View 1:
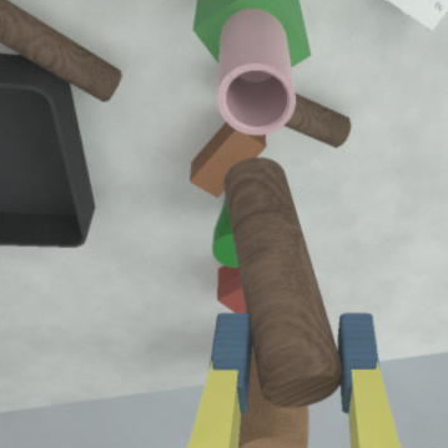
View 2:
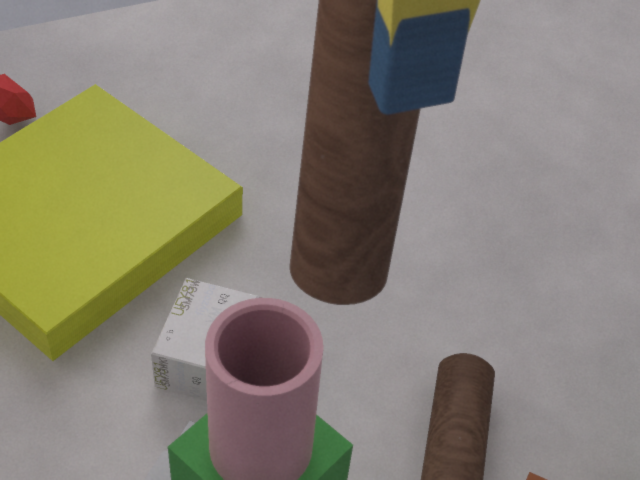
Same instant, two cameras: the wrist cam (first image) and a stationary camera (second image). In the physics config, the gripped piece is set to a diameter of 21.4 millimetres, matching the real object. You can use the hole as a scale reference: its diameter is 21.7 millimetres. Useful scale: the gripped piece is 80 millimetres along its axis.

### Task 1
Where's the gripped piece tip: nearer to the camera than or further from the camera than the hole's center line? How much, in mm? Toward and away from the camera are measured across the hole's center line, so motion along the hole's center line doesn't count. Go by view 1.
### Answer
15.4 mm further
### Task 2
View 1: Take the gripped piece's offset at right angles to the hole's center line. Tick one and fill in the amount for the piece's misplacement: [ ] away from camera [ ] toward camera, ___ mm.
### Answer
Away from camera, 15.4 mm
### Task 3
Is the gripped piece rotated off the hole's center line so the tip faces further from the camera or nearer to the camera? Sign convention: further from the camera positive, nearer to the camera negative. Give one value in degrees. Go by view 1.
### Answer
-4
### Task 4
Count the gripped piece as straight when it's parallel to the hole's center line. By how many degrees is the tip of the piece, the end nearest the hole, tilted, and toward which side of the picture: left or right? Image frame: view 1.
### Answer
8° to the left
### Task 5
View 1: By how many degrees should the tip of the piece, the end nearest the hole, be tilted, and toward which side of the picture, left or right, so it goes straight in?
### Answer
8° to the right
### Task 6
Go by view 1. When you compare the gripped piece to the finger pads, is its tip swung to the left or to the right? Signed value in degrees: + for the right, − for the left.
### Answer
-12
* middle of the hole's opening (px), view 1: x=256, y=101
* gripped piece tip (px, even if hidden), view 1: x=254, y=178
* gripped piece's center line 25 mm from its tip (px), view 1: x=266, y=230
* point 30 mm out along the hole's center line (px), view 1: x=259, y=150
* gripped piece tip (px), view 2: x=337, y=276
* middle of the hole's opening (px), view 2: x=264, y=344
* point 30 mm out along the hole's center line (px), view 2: x=267, y=263
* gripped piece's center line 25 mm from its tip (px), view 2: x=351, y=186
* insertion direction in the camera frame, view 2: [-0.06, 0.65, 0.76]
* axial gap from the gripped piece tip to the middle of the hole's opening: 24.0 mm
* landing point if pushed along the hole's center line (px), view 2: x=330, y=340
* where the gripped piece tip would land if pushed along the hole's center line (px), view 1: x=252, y=138
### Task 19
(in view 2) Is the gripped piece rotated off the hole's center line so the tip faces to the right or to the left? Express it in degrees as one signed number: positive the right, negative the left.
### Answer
-2
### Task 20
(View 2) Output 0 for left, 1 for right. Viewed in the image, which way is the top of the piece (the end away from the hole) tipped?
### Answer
1
